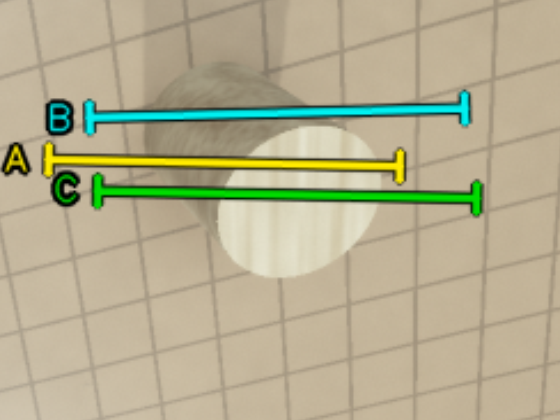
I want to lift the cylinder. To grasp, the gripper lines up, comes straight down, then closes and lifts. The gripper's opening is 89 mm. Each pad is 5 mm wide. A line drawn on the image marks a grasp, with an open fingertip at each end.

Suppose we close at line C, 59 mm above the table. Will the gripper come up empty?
No
